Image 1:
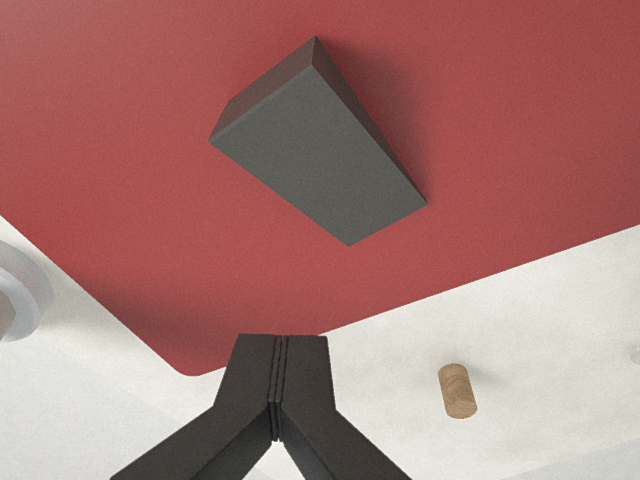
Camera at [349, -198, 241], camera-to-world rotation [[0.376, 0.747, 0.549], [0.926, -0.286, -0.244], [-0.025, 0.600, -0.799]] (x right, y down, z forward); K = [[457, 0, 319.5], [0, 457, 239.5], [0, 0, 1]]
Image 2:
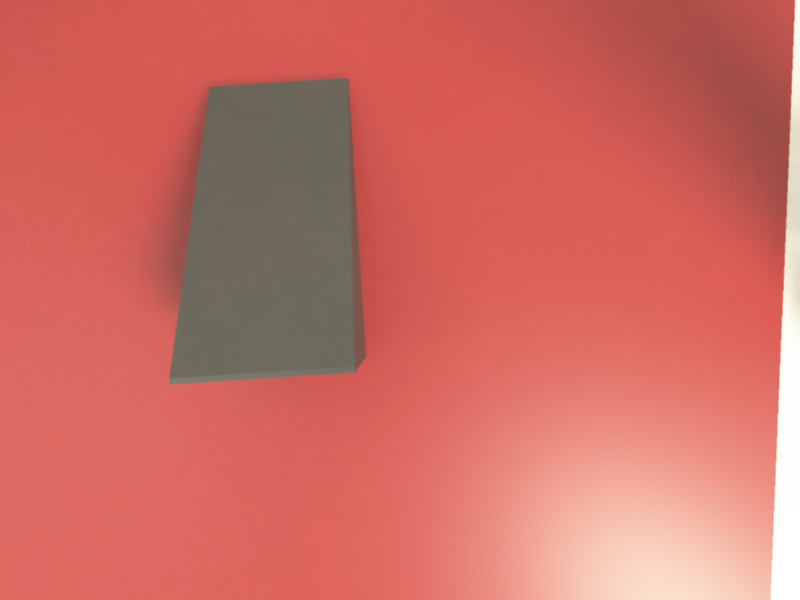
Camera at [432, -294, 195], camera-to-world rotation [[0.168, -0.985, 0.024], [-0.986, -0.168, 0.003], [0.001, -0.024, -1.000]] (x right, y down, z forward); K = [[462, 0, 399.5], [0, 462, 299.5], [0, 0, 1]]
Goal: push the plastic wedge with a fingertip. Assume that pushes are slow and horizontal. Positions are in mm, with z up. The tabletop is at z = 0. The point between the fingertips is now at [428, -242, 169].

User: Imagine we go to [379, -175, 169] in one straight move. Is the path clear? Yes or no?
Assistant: Yes
